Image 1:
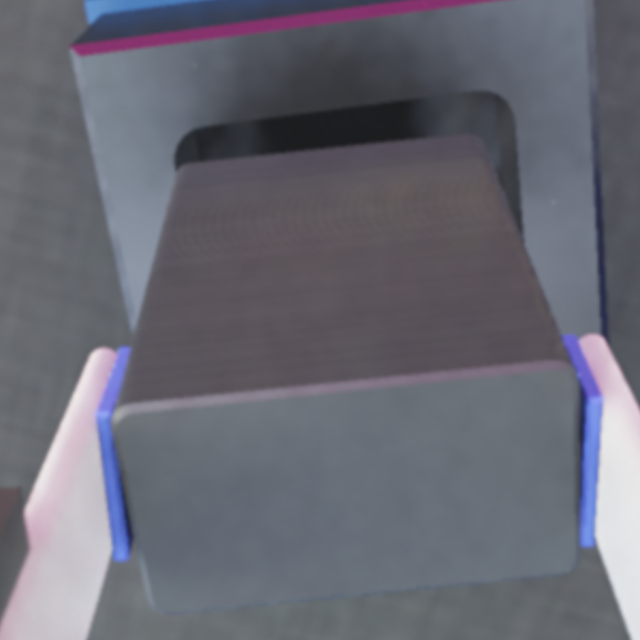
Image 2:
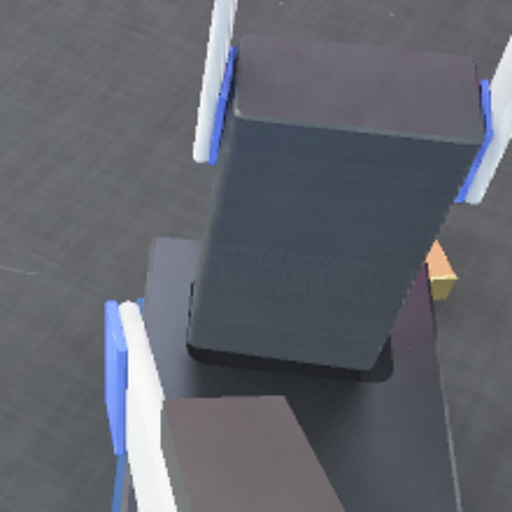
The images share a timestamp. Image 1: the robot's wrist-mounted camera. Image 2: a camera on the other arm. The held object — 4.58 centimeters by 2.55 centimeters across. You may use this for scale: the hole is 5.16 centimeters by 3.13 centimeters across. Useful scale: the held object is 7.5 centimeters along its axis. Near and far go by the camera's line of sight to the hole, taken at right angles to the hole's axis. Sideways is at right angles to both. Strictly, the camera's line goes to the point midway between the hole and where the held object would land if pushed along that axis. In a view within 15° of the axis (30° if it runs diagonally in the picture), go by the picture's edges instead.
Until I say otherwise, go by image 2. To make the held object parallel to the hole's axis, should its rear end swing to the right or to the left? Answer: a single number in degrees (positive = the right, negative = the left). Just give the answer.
-1
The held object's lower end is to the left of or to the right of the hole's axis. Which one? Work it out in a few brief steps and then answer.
Tip at (280, 320), hole at (288, 325)
Gap along the axis ≈ 3.7 mm
Pushed straight in, it lands at (277, 329)
Its miss has a component of 9.2 px to the left
Scale that way ≈ 3.96 px/mm
Offset = 9.2 / 3.96 = 2.3 mm
So: left
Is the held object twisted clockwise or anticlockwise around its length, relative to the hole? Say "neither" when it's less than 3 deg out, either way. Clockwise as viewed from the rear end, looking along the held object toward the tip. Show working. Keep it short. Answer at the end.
Across its tip, its midline runs from (193, 308) to (369, 331)
Matched to the hole, that would run from (193, 310) to (369, 329)
So it's rolled about 2° clockwise
So: neither
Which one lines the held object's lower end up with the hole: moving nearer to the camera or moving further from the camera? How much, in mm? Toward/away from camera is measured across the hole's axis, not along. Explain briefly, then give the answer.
Image 2: tip at (280, 320), hole at (288, 325)
Image 1: tip at (336, 228), hole at (352, 209)
Let g be the gap along the axis, d the offset away from image 2's camera, and s the offset to the right in image 2
s ≈ -2.3 mm
In image 2 it looks 0.9 mm out along the axis: 0.66 g + 0.75 d + 0.01 s = 0.9
In image 1 it looks 2.7 mm out along the axis: 0.29 g - 0.95 d + 0.13 s = 2.7
Solving: g = 3.7 mm, d = -2.0 mm
So: 2.0 mm further
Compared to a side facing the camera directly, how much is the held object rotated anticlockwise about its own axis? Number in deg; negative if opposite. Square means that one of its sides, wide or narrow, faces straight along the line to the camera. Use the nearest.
12
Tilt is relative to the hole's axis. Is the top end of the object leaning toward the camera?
Yes
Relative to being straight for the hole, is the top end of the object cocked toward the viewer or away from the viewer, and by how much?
Toward the viewer, 3°
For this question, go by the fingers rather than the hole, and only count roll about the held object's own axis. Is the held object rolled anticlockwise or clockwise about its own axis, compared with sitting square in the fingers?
anticlockwise
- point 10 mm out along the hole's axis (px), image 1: (353, 230)
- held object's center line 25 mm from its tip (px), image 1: (341, 295)
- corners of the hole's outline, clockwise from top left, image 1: (167, 131), (513, 85), (527, 284), (204, 324)
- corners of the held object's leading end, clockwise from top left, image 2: (197, 272), (368, 294), (370, 370), (189, 346)
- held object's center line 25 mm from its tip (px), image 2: (301, 256)
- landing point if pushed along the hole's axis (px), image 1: (336, 221)
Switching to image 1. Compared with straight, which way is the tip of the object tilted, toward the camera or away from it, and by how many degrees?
Toward the camera, 3°
